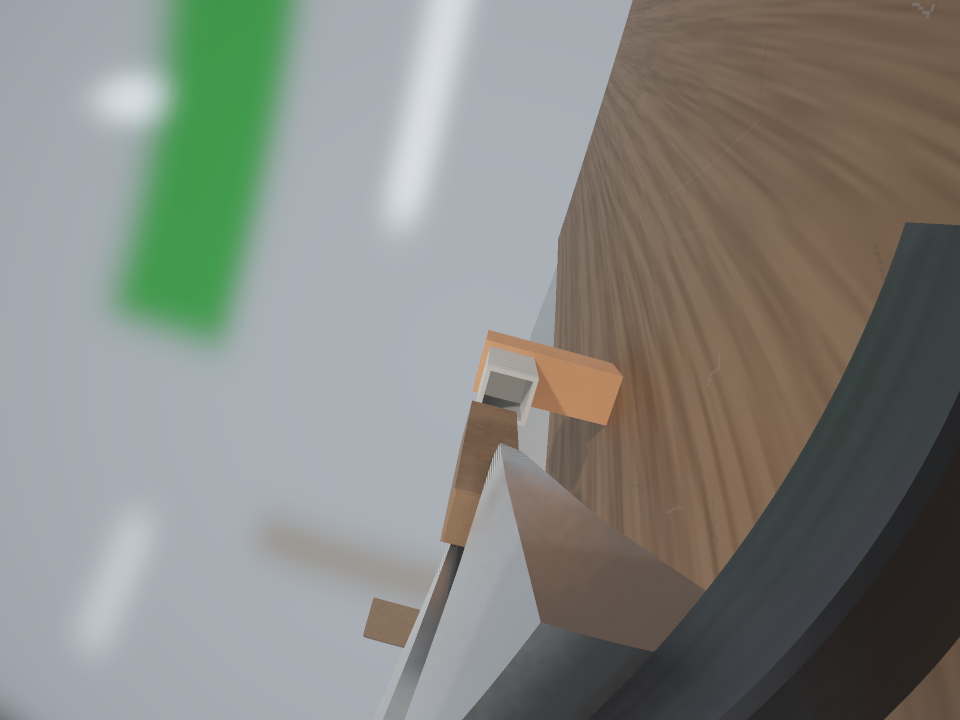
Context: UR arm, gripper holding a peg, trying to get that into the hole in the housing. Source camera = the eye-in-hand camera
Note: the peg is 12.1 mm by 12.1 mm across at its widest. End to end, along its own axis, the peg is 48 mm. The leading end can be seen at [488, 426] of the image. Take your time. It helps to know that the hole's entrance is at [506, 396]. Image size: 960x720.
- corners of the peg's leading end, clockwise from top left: [473, 401], [514, 412], [503, 449], [463, 439]
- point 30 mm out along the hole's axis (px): [506, 437]
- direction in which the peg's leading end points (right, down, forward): [0.05, -0.25, 0.97]
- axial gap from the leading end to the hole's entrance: 12.7 mm
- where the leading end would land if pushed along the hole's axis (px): [490, 409]
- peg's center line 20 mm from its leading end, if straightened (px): [485, 458]
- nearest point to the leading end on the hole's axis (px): [506, 411]

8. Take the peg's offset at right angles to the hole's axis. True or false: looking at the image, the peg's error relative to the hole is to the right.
False

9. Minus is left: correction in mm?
4.6 mm

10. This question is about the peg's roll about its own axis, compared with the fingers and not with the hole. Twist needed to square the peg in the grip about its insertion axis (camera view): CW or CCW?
CW

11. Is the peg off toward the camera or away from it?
away
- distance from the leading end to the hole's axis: 6.2 mm
